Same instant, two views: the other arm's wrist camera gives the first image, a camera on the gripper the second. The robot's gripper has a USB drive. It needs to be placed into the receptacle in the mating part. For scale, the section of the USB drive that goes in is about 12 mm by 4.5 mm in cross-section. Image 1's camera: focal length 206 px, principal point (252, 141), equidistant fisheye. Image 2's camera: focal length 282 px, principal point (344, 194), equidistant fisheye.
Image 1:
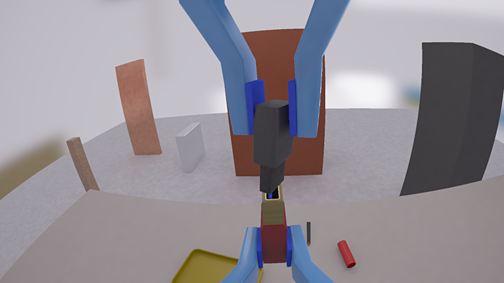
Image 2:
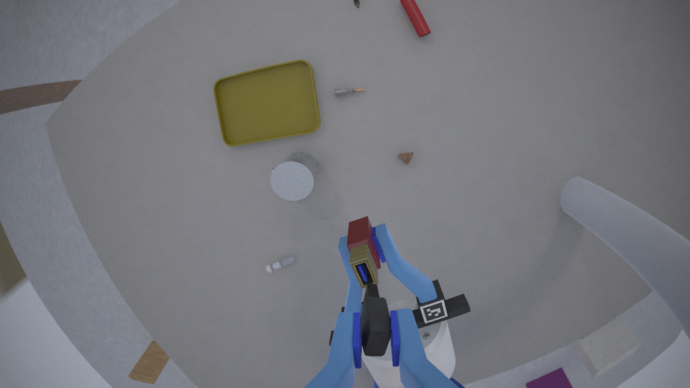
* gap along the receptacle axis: 6.9 mm
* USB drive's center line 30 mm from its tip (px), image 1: (275, 107)
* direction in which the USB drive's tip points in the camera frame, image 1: [0.00, 0.93, 0.36]
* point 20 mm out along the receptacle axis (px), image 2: (364, 303)
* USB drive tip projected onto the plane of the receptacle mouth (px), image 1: (272, 199)
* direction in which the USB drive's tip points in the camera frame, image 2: [-0.02, -0.30, 0.95]
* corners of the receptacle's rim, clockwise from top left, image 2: (354, 265), (365, 262), (374, 282), (363, 285)
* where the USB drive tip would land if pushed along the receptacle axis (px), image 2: (369, 284)
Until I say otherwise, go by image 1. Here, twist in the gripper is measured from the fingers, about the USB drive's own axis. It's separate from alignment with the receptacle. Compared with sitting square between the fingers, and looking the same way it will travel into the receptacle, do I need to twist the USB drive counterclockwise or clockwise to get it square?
counterclockwise
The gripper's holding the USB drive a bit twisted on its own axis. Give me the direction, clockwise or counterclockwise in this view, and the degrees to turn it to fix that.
Counterclockwise, 13.0°
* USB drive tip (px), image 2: (369, 294)
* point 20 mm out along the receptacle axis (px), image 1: (270, 147)
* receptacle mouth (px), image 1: (272, 190)
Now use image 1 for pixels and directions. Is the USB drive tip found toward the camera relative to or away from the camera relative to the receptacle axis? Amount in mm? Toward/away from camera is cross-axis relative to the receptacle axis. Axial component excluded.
toward, 6.7 mm
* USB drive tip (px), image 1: (272, 185)
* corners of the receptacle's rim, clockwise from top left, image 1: (266, 182), (277, 181), (279, 198), (266, 199)
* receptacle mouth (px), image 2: (364, 274)
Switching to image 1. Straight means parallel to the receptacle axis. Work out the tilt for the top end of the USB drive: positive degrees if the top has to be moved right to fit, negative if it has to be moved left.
-4.9°
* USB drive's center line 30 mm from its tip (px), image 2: (377, 341)
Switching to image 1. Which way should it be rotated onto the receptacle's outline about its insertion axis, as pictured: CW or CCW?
CCW
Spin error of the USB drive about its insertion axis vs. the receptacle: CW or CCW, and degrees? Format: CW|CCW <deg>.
CW 29.4
